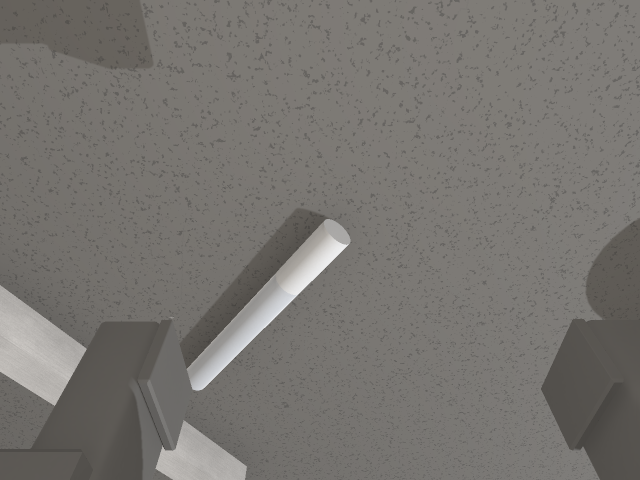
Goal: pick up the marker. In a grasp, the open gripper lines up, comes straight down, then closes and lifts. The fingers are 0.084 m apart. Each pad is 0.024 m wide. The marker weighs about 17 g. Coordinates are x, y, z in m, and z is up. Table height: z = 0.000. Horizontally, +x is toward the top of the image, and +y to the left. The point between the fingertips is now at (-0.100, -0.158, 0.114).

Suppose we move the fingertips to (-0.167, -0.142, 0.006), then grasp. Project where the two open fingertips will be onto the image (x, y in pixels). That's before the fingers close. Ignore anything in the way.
(229, 275) and (392, 274)

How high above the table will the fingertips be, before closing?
0.006 m

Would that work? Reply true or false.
true

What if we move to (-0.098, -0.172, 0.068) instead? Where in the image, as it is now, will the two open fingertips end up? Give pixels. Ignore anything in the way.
(266, 232) and (538, 231)

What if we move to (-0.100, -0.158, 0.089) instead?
(207, 284) and (515, 282)
